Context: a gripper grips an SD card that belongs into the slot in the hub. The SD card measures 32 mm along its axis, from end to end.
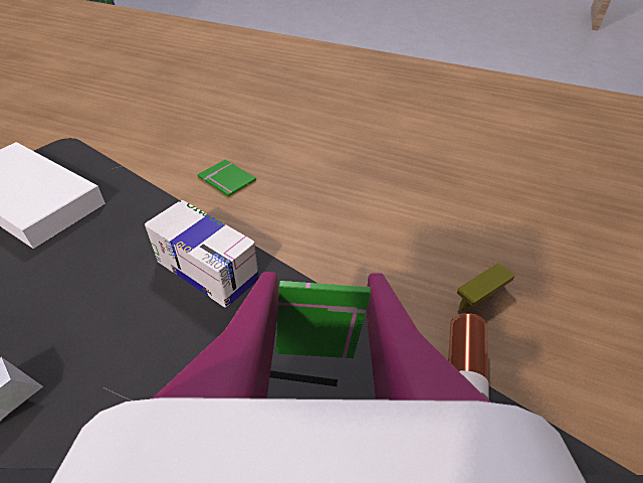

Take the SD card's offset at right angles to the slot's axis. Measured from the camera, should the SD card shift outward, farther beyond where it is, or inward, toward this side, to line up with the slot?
Inward
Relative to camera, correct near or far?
Near
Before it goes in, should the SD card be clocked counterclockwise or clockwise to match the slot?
clockwise
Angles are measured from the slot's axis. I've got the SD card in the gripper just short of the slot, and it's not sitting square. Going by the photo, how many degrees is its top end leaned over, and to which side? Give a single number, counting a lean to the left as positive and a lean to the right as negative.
-5°
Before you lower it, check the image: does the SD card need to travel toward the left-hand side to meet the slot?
Yes
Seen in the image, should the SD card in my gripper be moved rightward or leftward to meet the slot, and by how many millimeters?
Leftward, 5 mm
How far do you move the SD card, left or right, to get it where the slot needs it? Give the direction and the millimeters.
5 mm left
